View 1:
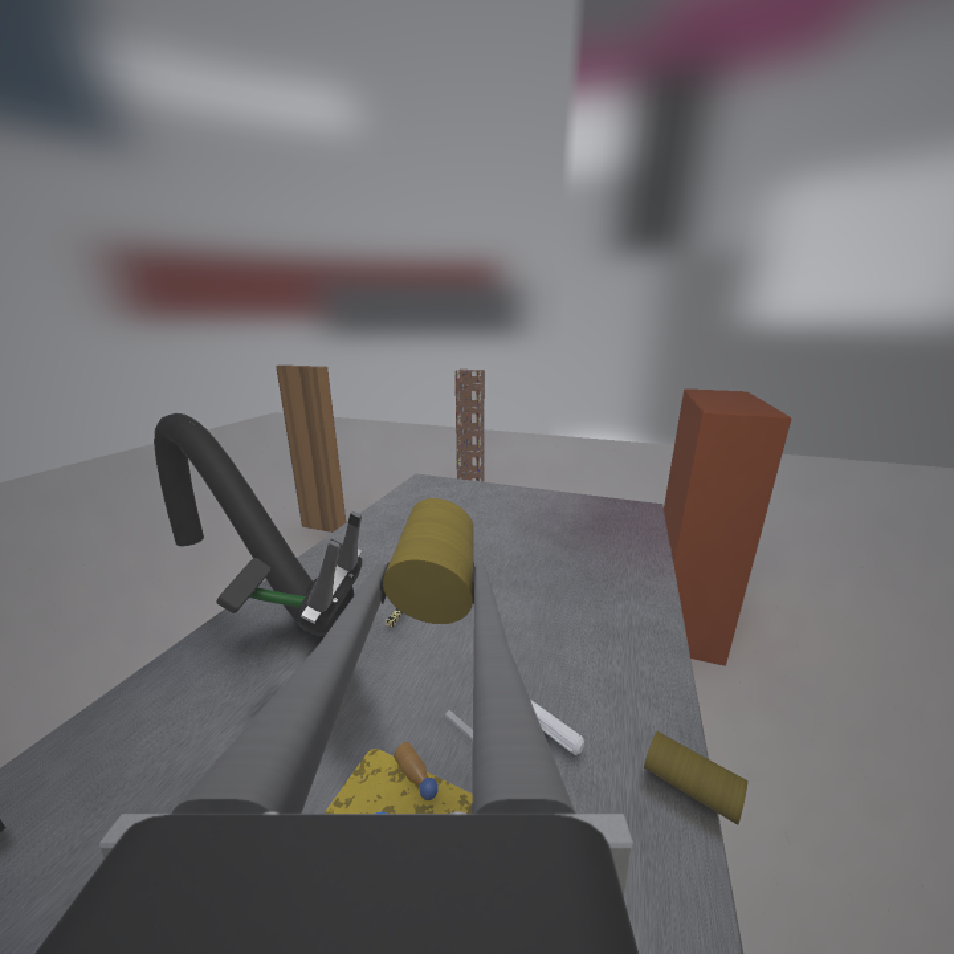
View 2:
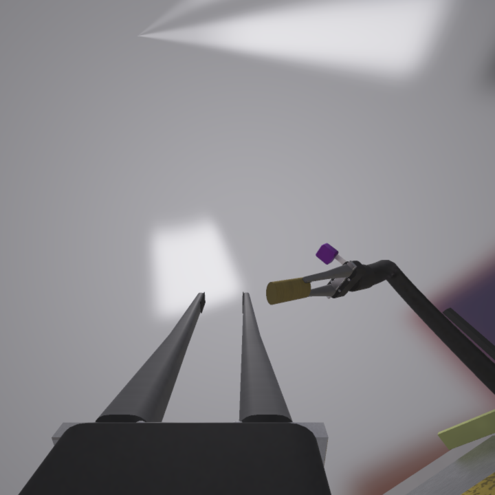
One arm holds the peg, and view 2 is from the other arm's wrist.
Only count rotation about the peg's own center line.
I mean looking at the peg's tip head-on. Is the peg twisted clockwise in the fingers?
No
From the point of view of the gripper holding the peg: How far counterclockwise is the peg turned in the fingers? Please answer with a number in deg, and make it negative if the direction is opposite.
-26
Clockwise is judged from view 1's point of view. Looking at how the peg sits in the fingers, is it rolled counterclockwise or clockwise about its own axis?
Clockwise
